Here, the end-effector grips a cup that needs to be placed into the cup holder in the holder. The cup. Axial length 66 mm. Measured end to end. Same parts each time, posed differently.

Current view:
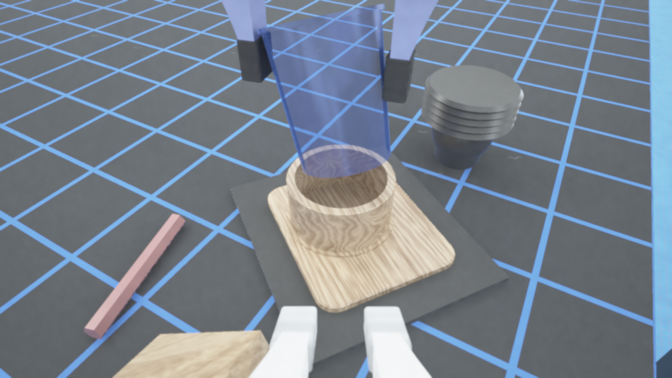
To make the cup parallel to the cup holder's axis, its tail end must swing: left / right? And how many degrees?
right, 11.1°

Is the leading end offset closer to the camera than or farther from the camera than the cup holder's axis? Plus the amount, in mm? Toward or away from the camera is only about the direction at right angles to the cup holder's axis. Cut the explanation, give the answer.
closer, 0.8 mm

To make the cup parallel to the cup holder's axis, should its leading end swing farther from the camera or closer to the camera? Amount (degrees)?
farther, 18.8°
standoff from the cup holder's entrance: 10.8 mm

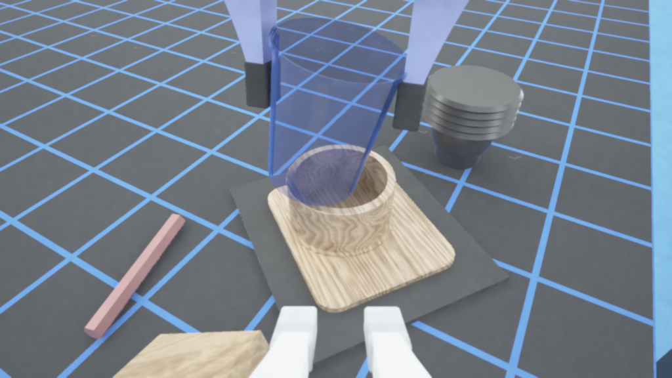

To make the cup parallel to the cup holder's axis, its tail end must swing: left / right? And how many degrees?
left, 11.6°

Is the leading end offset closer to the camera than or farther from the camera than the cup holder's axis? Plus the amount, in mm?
closer, 4.4 mm

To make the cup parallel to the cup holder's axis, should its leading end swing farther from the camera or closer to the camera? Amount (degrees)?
closer, 1.4°
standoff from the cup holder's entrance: 5.1 mm

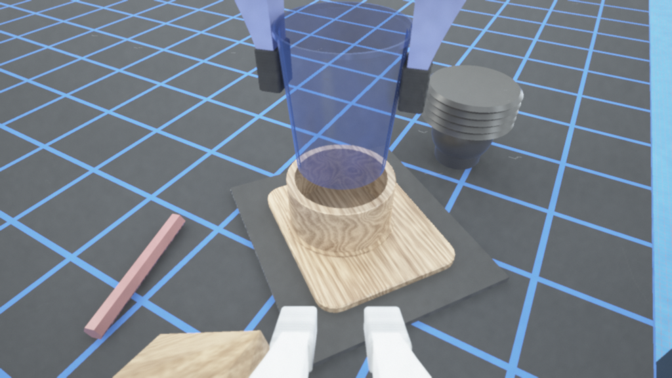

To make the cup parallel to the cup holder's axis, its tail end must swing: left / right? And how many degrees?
0.0°

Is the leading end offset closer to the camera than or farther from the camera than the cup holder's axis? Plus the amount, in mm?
0.0 mm

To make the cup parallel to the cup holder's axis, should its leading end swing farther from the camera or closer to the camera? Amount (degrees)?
0.0°
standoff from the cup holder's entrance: 10.2 mm

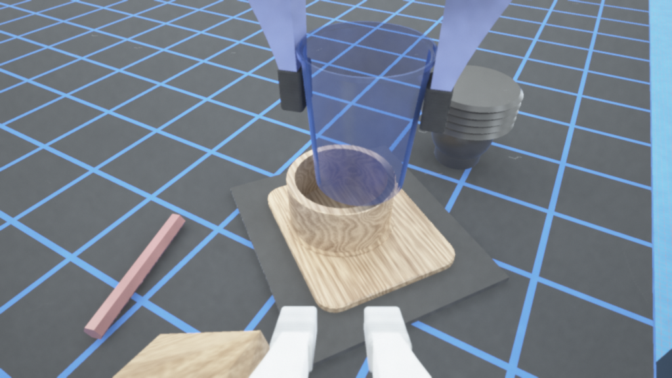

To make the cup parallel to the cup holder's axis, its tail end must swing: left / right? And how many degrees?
left, 0.1°

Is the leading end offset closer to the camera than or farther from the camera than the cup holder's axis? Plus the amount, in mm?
closer, 3.1 mm

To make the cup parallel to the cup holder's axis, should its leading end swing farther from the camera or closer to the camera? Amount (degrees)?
farther, 0.2°
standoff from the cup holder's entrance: 3.0 mm

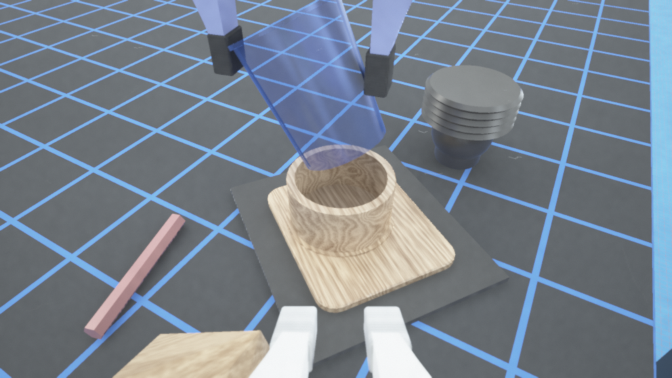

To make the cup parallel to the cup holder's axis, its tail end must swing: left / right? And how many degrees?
right, 25.3°

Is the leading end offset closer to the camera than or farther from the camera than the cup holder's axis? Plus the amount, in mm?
farther, 7.9 mm

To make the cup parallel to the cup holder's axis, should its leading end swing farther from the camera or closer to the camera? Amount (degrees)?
farther, 14.9°
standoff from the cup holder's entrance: 12.7 mm

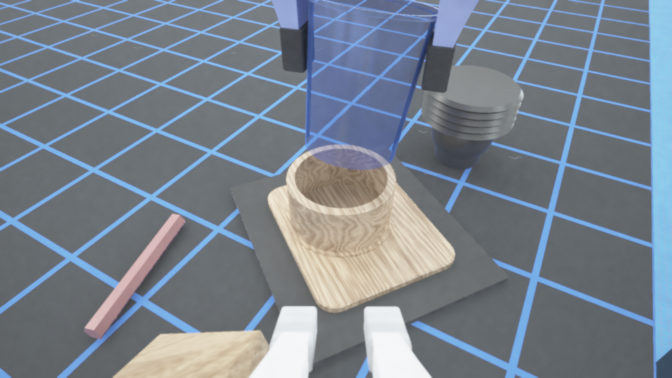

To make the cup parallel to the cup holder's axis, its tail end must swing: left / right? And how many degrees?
left, 7.0°

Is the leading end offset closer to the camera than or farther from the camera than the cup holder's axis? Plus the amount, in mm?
farther, 2.6 mm

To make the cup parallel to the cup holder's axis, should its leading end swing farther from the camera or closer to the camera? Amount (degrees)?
farther, 9.7°
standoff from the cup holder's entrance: 16.3 mm

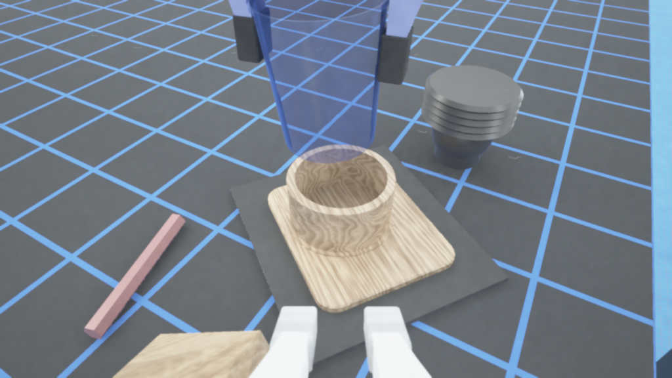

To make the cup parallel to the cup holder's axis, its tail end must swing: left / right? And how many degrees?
right, 3.1°

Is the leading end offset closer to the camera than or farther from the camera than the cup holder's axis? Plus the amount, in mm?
farther, 7.4 mm

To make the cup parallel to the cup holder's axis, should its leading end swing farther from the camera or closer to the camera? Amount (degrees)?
closer, 2.2°
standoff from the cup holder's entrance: 20.5 mm

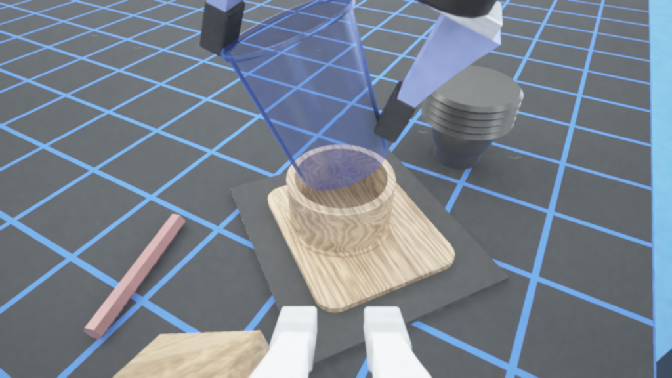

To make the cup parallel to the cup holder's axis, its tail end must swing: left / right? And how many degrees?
right, 20.7°

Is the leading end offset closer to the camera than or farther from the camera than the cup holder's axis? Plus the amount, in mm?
closer, 6.7 mm

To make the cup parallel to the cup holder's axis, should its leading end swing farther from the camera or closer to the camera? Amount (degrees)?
farther, 5.6°
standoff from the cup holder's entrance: 15.1 mm
